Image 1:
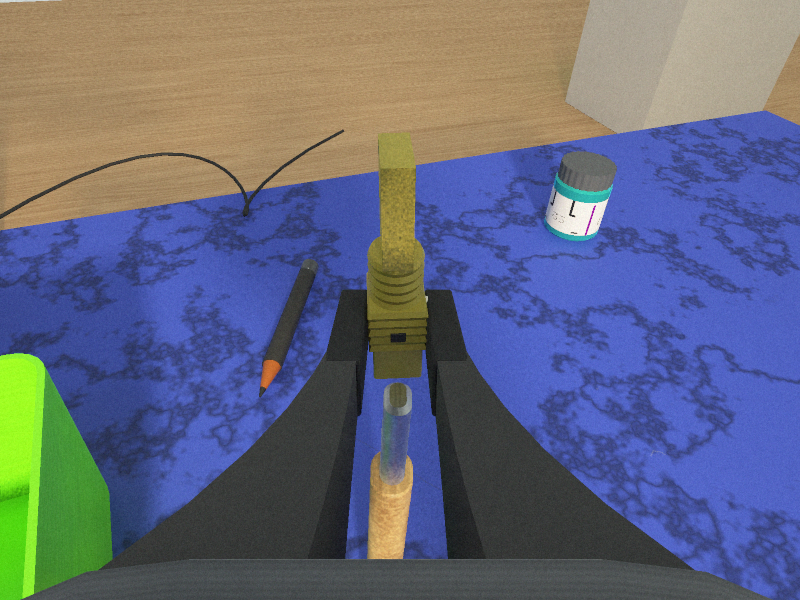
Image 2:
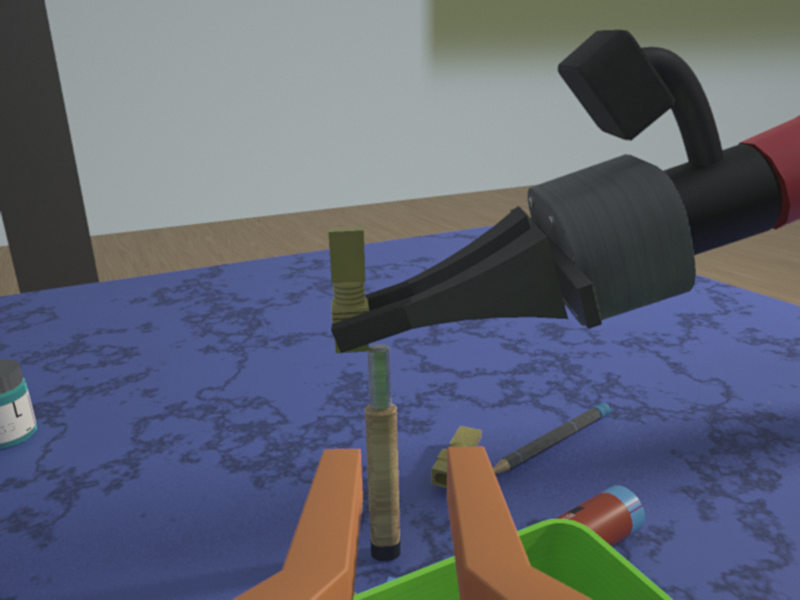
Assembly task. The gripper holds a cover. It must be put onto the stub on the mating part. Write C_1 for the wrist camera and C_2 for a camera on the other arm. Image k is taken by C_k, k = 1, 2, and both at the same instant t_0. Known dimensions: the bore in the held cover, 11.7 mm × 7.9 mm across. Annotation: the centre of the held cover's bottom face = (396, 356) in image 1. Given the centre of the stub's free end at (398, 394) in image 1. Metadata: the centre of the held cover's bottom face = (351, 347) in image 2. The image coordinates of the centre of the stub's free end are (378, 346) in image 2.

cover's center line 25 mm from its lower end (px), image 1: (396, 282)
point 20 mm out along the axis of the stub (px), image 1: (403, 336)
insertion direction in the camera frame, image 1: [-0.05, 0.76, 0.65]
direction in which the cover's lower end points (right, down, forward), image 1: [0.00, 0.76, 0.65]
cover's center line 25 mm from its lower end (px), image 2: (349, 298)
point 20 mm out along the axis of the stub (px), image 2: (377, 307)
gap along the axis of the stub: 0 mm
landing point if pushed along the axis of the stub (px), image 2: (351, 347)
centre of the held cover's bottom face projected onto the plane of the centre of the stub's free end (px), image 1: (396, 357)
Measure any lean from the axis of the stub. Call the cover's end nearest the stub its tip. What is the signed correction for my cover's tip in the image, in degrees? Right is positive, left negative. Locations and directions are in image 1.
-3°
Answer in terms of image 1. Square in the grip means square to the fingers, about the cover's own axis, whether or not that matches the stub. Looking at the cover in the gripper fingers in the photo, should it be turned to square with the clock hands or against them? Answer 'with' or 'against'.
with
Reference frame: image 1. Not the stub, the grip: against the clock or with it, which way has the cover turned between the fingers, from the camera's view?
against
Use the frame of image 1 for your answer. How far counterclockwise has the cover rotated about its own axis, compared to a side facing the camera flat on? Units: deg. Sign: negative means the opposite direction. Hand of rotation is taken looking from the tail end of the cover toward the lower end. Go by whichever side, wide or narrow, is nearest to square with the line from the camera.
3
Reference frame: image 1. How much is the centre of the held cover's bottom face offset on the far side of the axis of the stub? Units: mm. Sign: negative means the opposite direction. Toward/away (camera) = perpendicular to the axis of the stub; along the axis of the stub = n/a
13
